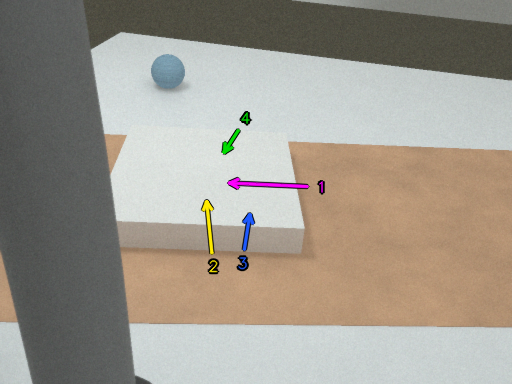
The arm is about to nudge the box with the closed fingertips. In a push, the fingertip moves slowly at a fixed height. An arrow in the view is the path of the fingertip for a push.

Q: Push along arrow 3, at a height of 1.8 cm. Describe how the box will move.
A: It slides, and turns counterclockwise by about 10° (seen from above).
